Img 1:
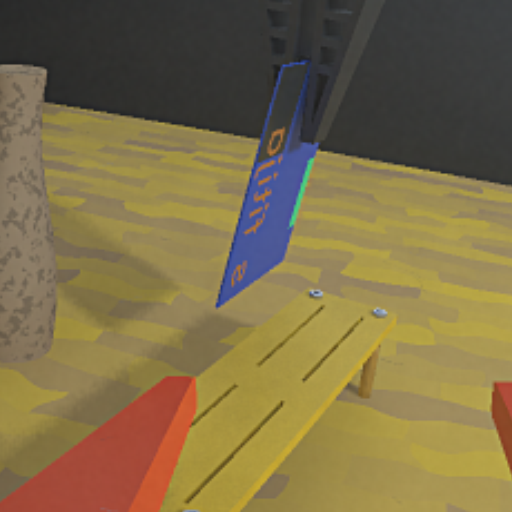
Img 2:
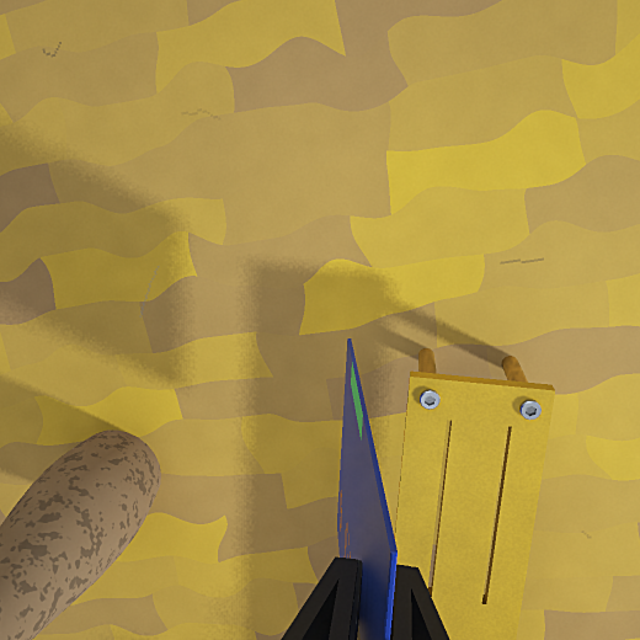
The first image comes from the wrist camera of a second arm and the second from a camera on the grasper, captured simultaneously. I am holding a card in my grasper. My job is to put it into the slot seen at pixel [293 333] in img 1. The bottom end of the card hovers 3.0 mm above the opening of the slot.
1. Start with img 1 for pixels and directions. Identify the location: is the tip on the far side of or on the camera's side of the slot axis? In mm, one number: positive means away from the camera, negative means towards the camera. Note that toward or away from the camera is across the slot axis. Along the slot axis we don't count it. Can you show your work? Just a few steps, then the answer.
Img 1: tip at [251, 282], slot at [293, 333]
Img 2: tip at [343, 434], slot at [438, 511]
Let g be the gap along the axis, d the offset away from img 1's camera, and s the offset to the right in img 1
s ≈ -16.9 mm
In img 1 it looks 16.0 mm out along the axis: 0.89 g + 0.45 d + 0.02 s = 16.0
In img 2 it looks -20.0 mm out along the axis: 0.53 g - 0.83 d - 0.19 s = -20.0
Solving: g = 3.2 mm, d = 30.0 mm
=> 30.0
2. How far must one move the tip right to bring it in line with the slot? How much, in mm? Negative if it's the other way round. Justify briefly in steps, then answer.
Tip at [251, 282], slot at [293, 333]
Gap along the axis ≈ 3.0 mm
Pushed straight in, it lands at [250, 290]
Its miss has a component of 48.0 px left
Scale that way ≈ 2.84 px/mm
Offset = 48.0 / 2.84 = 16.9 mm
=> 16.9
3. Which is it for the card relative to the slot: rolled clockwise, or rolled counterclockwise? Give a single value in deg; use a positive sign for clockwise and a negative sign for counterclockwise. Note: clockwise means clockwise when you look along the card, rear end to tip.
-1
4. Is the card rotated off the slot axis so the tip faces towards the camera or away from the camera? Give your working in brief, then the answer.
If it were straight, the card would be seen about 66° from end-on
It's seen about 62° from end-on
Its rear end leans 66 - 62 = 4° towards the camera, so its tip points away from the camera
=> away
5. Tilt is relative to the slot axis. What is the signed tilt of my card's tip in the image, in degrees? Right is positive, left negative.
-8°
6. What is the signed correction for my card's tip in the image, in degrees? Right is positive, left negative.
8°
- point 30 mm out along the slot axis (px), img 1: [305, 250]
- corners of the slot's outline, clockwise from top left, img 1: [257, 363], [321, 306], [324, 307], [260, 365]
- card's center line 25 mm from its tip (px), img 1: [268, 222]
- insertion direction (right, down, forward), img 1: [-0.16, 0.95, 0.29]
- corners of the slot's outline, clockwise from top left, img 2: [446, 423], [451, 424], [432, 593], [427, 593]
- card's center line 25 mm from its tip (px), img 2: [350, 485]
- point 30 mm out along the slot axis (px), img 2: [444, 584]
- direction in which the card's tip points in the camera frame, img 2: [0.00, -0.27, 0.96]
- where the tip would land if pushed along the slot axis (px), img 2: [344, 429]
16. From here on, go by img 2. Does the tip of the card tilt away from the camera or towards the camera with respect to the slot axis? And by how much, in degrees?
1° towards
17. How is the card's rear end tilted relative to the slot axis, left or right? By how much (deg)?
9° right
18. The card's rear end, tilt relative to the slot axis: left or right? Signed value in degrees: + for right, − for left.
9
